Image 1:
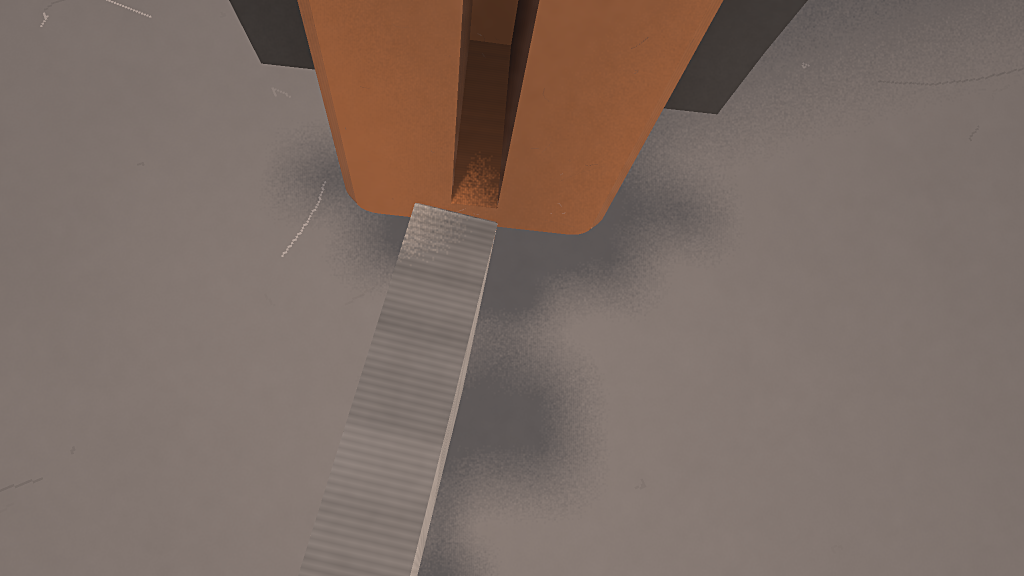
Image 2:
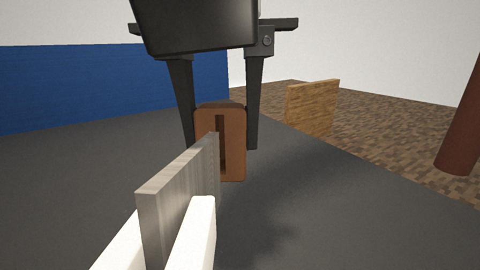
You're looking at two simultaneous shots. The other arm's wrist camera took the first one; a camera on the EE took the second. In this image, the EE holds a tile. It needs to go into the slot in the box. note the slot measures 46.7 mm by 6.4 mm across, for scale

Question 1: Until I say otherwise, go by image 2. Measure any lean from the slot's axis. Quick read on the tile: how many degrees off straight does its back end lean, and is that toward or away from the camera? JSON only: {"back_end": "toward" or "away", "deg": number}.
{"back_end": "toward", "deg": 2}
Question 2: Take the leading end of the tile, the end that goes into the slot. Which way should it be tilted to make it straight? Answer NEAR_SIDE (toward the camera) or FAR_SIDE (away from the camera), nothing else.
NEAR_SIDE
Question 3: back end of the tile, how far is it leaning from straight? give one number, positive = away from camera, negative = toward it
-2°
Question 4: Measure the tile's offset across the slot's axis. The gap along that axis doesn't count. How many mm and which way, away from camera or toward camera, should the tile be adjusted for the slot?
6.1 mm toward the camera.
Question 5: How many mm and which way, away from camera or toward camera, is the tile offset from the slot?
6.1 mm away from the camera.
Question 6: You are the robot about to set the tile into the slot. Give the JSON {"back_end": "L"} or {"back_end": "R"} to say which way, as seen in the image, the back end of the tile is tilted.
{"back_end": "L"}
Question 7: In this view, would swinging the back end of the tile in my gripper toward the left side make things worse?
Yes
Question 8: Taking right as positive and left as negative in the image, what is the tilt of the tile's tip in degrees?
9°
